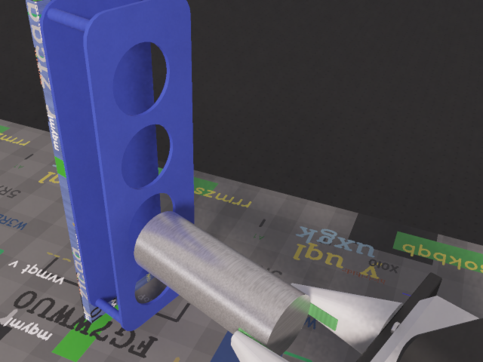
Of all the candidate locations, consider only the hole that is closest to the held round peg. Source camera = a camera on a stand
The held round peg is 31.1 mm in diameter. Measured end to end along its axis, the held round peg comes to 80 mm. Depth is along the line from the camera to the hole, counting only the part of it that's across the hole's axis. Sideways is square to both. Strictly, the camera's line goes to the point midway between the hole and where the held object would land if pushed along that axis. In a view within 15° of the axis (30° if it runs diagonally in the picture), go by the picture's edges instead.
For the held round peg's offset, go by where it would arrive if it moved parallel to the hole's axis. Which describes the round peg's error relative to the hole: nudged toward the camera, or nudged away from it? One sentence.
It's nudged toward the camera.
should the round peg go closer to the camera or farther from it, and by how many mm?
farther from the camera, 3.1 mm
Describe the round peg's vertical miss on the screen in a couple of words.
Too far down
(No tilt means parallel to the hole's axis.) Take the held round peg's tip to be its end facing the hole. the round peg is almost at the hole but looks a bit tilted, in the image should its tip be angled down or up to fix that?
its tip should be angled down.
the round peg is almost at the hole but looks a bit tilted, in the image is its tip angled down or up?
its tip is angled up.
